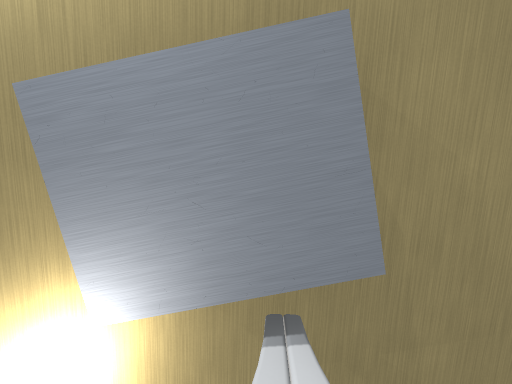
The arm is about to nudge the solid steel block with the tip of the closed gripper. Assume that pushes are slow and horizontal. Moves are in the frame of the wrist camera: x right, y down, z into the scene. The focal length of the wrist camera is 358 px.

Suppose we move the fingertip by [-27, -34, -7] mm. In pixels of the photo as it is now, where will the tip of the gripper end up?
[209, 231]

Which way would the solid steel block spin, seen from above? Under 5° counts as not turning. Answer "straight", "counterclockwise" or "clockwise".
clockwise

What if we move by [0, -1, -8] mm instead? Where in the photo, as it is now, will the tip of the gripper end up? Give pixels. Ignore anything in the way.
[284, 323]
